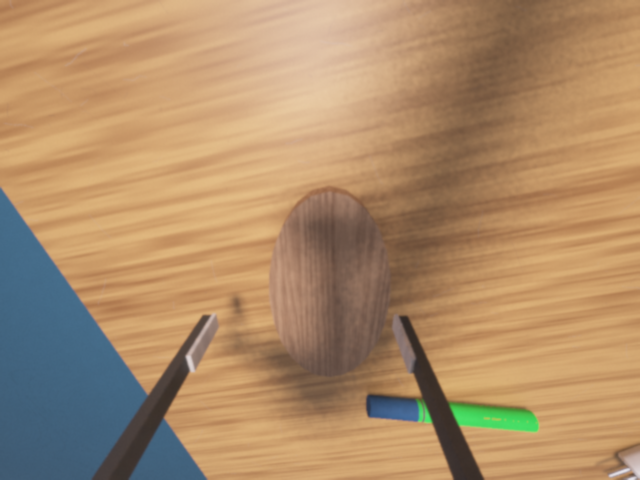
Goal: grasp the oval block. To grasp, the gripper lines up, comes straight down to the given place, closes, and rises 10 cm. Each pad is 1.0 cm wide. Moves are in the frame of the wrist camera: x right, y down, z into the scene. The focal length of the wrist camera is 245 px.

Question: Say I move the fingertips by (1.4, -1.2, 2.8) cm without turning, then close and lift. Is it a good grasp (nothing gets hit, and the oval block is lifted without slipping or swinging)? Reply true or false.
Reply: true

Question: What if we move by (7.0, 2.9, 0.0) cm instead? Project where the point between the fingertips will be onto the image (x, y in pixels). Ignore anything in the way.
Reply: (433, 374)

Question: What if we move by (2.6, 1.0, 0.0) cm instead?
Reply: (352, 338)
